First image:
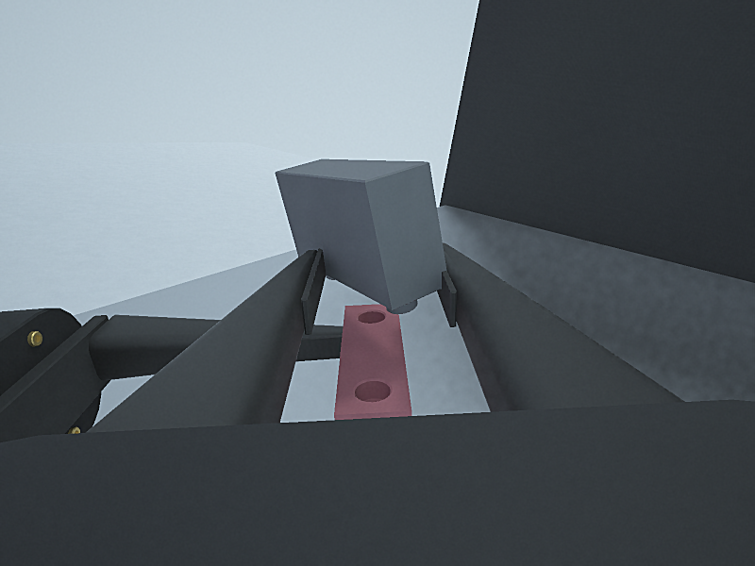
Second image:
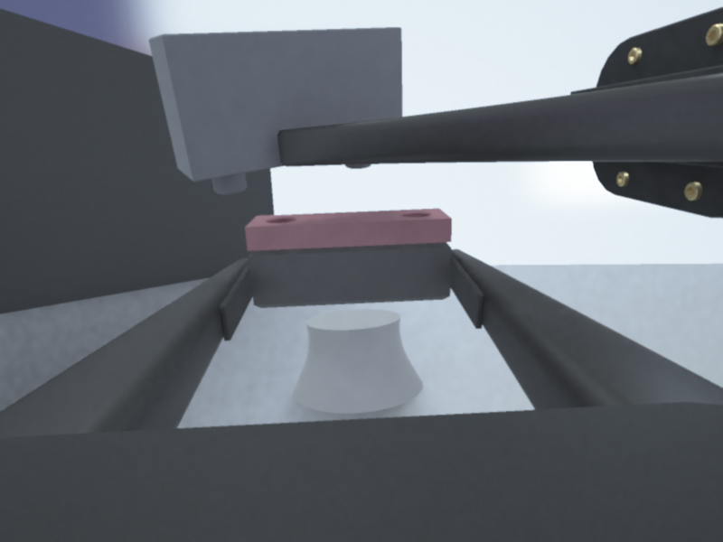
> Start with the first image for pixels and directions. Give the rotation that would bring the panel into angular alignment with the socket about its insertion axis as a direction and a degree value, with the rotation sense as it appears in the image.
clockwise 29.3 deg
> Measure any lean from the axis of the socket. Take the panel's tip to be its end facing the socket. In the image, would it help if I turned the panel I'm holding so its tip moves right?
No
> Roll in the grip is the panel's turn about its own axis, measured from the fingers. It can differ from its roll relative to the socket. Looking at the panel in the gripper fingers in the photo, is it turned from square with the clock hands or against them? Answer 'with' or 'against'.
against
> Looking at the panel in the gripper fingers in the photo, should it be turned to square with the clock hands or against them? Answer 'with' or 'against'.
with
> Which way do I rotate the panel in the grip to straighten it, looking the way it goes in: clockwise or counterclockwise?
clockwise
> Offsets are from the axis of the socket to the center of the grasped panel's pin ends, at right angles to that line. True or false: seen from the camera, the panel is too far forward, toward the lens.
False
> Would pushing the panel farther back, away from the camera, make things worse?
Yes
